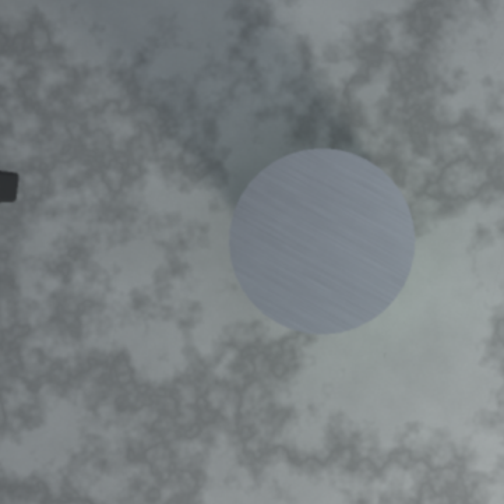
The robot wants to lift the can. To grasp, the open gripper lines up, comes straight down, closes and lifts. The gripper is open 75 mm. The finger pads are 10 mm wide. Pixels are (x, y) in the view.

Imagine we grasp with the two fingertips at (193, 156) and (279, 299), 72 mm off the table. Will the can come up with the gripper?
No.
